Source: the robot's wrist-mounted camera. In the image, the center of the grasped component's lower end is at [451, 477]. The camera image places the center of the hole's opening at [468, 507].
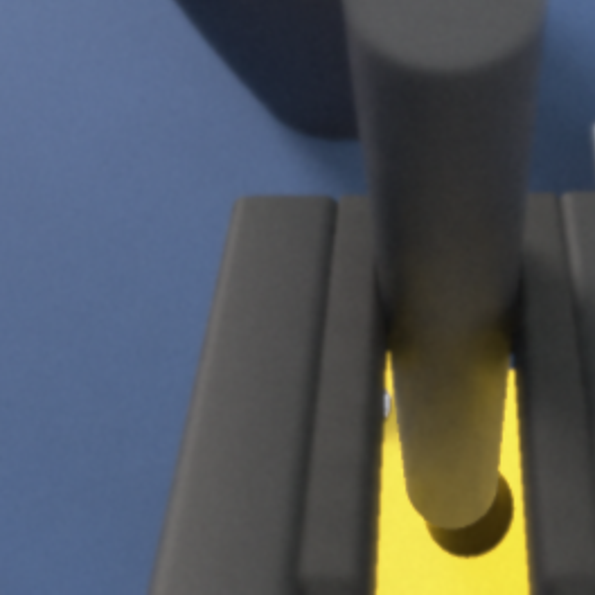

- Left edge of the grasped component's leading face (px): [404, 477]
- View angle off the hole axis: 15 deg
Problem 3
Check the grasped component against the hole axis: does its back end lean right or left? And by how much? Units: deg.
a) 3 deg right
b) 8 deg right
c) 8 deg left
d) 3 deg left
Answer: b
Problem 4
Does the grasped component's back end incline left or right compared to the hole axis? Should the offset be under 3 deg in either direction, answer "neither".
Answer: Right
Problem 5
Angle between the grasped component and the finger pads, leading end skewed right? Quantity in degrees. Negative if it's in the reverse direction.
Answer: 0
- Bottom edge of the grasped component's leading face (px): [451, 528]
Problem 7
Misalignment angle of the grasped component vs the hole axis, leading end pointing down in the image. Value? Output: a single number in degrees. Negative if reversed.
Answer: 1
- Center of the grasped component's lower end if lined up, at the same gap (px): [450, 477]
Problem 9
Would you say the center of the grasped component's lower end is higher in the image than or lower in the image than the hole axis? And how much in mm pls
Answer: 0.0 mm
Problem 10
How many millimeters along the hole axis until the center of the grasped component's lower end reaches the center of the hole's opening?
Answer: Unclear when looking along the axis: about 1 to 13 mm. A side view would help.
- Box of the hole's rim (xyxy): [423, 459, 514, 558]
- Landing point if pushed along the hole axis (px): [469, 507]
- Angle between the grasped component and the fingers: 67 deg
